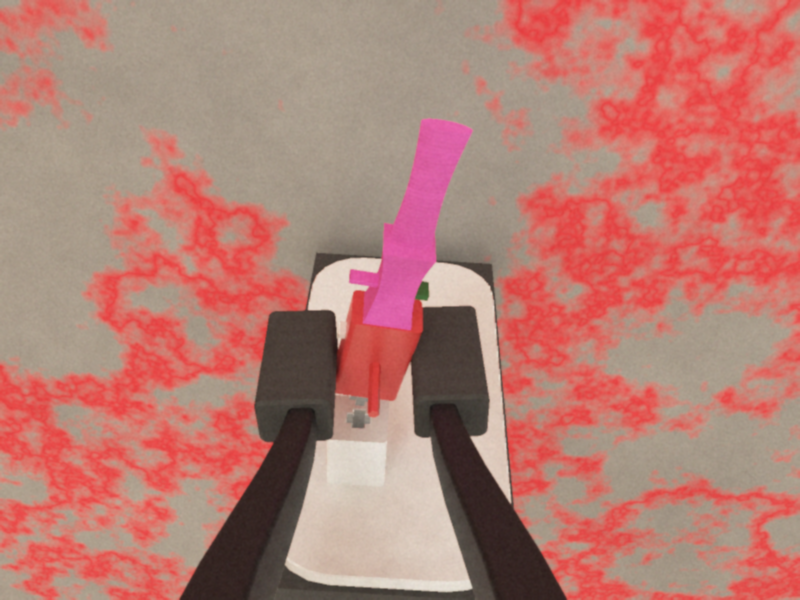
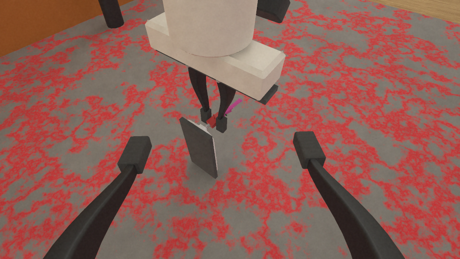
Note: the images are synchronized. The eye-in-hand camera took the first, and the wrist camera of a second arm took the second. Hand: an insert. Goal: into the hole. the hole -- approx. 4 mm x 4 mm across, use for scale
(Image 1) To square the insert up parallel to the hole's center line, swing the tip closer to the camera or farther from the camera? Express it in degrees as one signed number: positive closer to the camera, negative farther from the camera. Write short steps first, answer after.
If it were straight, the insert would be seen about 43° from end-on
It's seen about 35° from end-on
Its back end leans 43 - 35 = 8° closer to the camera, so its tip points farther from the camera
Final answer: 8

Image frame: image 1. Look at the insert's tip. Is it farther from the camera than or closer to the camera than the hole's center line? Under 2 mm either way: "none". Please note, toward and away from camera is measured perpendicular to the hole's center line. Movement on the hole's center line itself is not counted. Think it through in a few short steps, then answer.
Image 1: tip at (359, 397), hole at (358, 418)
Image 2: tip at (206, 127), hole at (203, 128)
Let g be the gap along the axis, d the offset away from image 1's camera, and s the offset to the right in image 1
s ≈ 0.1 mm
In image 1 it looks 3.5 mm out along the axis: 0.66 g + 0.75 d = 3.5
In image 2 it looks 2.9 mm out along the axis: 0.91 g - 0.35 d + 0.2 s = 2.9
Solving: g = 3.7 mm, d = 1.4 mm
Final answer: none
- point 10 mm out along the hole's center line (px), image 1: (359, 377)
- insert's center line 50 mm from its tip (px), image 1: (432, 170)
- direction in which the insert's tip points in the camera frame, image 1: [-0.22, 0.64, 0.73]
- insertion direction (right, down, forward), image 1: [-0.05, 0.76, 0.64]
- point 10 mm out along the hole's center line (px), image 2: (209, 123)
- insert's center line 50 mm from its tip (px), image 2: (236, 102)
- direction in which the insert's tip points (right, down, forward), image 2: [-0.73, 0.62, -0.28]
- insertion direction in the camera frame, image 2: [-0.62, 0.63, -0.47]
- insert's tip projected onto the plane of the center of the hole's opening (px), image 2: (204, 129)
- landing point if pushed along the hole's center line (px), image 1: (359, 412)

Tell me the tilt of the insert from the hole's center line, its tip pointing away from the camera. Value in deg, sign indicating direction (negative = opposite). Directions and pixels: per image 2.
12

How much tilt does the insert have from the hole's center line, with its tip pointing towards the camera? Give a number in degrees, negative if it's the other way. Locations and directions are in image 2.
-12

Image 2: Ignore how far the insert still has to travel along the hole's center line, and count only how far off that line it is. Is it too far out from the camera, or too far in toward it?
Too far out from the camera, 1.2 mm.

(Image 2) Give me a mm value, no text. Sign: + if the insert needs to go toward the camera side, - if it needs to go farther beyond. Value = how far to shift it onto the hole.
1.2
